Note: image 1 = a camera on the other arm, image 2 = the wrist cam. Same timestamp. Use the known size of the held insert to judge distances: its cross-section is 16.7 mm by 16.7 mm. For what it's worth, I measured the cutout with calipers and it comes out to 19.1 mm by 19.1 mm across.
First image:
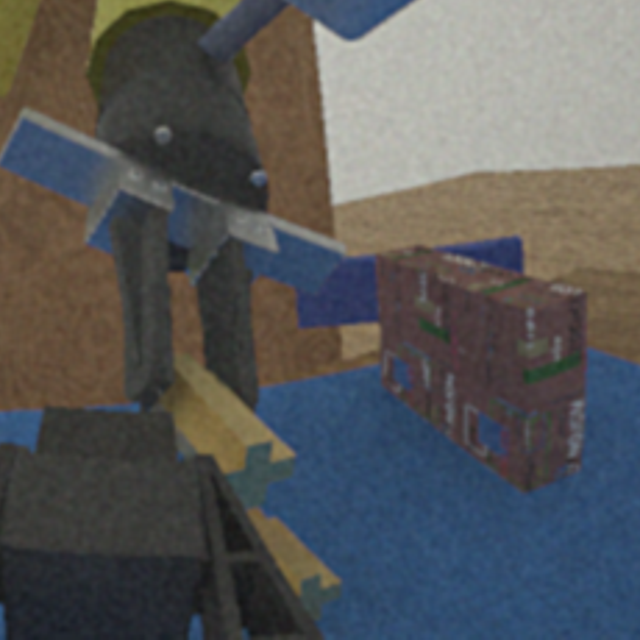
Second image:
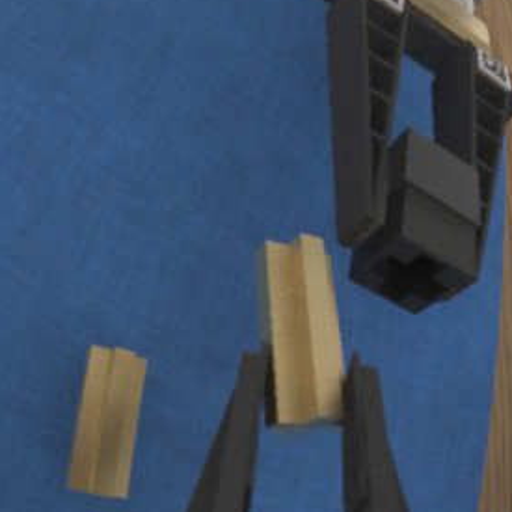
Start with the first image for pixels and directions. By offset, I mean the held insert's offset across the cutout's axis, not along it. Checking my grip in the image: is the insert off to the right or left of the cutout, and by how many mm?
Right, 26.7 mm
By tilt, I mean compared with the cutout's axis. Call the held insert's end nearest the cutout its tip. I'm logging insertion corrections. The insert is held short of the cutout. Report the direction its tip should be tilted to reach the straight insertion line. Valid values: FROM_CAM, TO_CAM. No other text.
TO_CAM
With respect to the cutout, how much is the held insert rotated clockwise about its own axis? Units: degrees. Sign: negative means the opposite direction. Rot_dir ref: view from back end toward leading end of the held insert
1
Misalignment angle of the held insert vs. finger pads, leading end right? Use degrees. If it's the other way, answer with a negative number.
10
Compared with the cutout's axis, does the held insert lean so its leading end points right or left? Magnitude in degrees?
19° right
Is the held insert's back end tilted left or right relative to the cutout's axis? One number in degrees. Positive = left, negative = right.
19
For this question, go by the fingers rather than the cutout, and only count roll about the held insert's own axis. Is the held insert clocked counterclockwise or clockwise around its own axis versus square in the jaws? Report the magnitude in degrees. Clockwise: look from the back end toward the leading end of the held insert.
24° clockwise
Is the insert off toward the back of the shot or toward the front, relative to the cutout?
Toward the back
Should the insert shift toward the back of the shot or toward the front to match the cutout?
Toward the front
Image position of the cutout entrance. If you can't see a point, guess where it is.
[106, 457]
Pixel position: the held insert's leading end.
[256, 476]
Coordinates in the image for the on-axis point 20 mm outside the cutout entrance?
[109, 402]
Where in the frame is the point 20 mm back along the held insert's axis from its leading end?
[212, 427]
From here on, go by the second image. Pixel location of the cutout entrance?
[409, 279]
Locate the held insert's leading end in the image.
[292, 253]
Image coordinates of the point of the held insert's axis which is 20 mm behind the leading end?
[299, 334]
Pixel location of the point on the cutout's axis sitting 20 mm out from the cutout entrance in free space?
[403, 349]
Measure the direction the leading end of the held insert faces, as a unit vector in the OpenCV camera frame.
[-0.08, -0.85, 0.53]
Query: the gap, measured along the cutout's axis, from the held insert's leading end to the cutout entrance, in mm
3.8
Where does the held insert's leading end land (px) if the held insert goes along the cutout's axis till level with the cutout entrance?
[295, 241]
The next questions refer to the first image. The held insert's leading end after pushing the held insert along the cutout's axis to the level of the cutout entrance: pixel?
[259, 488]
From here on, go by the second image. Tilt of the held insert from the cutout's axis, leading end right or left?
Left
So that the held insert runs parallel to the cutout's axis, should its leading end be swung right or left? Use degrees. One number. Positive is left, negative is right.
-16
